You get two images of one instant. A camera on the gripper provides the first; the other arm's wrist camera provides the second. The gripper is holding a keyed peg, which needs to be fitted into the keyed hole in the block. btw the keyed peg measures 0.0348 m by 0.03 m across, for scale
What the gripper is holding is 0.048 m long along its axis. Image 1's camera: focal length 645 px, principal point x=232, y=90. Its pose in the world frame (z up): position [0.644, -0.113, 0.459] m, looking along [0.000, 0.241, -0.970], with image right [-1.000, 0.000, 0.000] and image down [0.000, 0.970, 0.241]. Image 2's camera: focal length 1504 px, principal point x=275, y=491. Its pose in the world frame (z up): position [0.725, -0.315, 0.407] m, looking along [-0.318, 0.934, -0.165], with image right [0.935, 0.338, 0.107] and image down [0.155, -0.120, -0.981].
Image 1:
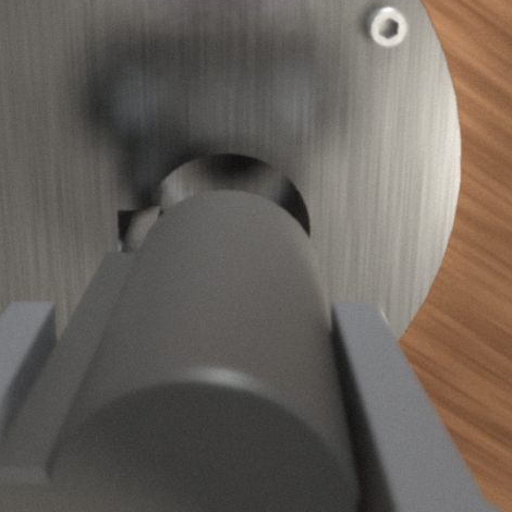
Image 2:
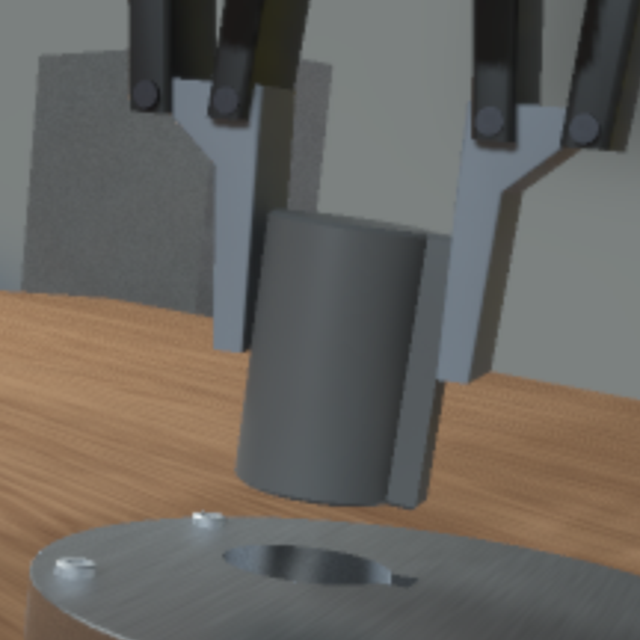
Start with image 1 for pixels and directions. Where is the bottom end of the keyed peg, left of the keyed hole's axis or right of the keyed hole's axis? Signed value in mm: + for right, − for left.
+0.2

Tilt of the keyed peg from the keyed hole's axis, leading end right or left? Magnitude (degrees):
right, 3°

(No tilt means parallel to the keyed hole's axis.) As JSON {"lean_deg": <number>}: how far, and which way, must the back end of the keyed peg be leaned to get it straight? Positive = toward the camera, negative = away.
{"lean_deg": -3}

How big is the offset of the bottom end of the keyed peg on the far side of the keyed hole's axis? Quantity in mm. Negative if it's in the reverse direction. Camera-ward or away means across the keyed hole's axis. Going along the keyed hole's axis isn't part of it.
+0.4

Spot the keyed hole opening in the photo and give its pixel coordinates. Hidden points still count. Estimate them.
x=227, y=232

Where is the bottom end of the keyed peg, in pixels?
x=227, y=274

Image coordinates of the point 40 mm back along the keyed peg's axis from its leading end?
x=205, y=454

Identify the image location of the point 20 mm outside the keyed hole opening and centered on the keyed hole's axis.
x=226, y=290

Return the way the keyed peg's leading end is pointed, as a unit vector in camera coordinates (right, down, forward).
[0.05, -0.19, 0.98]

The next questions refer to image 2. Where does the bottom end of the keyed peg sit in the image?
x=315, y=486

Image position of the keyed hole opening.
x=307, y=564

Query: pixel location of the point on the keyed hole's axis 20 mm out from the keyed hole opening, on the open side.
x=319, y=456

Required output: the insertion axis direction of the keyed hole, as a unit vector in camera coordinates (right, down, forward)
[-0.11, 0.98, 0.16]

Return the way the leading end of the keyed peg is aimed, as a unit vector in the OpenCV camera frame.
[-0.13, 0.96, 0.23]

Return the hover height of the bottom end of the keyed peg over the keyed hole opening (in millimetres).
14.5 mm

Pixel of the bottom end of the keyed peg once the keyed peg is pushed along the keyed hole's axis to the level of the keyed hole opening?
x=307, y=563

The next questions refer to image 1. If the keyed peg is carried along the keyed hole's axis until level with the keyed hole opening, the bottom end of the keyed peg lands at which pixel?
x=228, y=234

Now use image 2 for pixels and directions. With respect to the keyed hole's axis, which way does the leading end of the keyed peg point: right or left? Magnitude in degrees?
left, 2°

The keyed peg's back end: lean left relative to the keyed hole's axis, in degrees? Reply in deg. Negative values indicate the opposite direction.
-2
